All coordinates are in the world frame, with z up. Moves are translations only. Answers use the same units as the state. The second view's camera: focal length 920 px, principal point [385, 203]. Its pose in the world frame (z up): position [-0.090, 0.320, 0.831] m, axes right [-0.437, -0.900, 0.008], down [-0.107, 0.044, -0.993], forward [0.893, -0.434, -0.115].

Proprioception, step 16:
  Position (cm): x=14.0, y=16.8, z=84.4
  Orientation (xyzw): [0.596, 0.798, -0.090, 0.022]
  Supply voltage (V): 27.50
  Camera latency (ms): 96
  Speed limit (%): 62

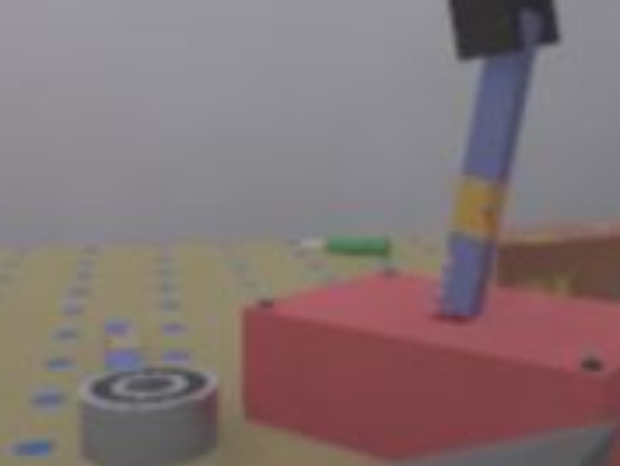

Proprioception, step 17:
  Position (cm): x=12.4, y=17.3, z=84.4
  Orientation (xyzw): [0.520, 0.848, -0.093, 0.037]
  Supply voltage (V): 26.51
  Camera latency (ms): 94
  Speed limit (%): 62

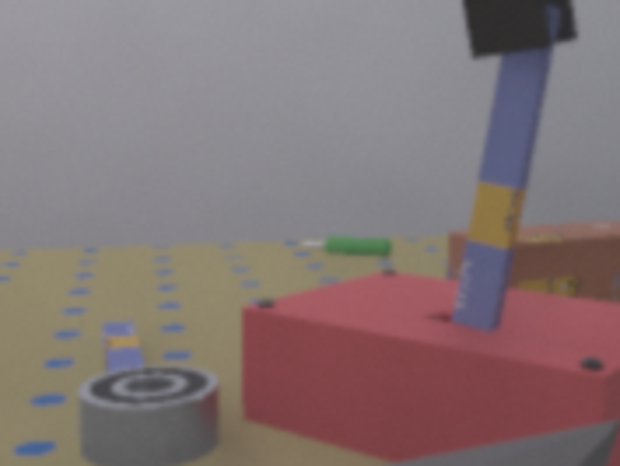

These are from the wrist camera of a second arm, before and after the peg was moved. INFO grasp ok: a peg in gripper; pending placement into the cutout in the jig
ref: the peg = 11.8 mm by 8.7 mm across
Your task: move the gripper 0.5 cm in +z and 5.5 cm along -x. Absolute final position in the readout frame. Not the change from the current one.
x=6.9, y=17.3, z=84.9

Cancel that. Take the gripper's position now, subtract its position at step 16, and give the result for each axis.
x=-1.6, y=0.5, z=0.0
